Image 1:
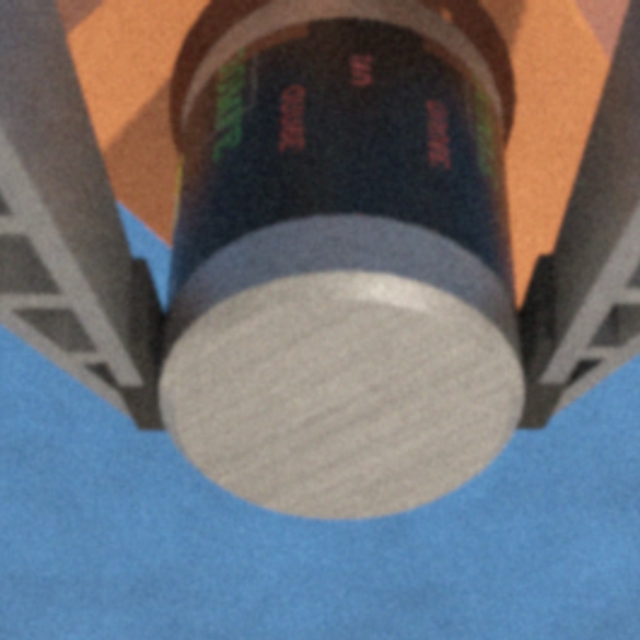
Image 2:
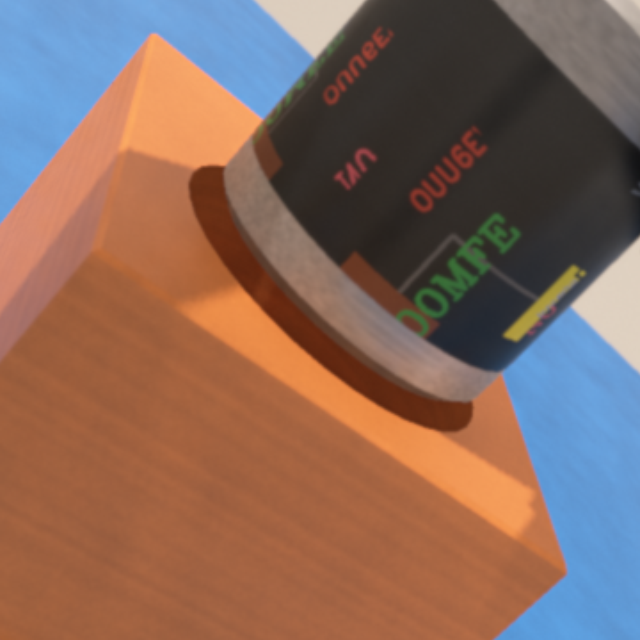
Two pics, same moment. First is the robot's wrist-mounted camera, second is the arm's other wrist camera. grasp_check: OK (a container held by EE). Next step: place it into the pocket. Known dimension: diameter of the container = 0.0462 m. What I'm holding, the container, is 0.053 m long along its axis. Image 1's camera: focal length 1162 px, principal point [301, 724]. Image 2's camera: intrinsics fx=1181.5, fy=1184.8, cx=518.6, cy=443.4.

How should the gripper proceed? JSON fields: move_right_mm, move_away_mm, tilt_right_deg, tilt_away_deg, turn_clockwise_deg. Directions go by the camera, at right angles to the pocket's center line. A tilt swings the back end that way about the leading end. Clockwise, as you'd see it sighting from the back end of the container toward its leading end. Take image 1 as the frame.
{"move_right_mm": 0.0, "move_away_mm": -1.0, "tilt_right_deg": 0, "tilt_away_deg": 0, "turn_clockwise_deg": 0}
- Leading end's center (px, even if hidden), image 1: [341, 135]
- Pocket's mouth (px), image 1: [341, 121]
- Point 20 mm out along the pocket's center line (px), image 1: [341, 221]
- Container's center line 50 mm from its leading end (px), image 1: [340, 407]
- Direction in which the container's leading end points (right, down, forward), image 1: [0.02, -0.91, 0.42]
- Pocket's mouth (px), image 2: [340, 296]
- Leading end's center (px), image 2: [351, 287]
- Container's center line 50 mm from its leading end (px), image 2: [608, 11]
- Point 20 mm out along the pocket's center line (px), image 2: [437, 192]
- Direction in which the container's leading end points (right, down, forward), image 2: [-0.69, 0.66, 0.29]
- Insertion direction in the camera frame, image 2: [-0.69, 0.66, 0.29]
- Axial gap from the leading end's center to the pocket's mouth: 1.7 mm
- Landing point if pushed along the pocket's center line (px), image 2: [343, 296]
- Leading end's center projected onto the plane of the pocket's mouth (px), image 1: [341, 127]
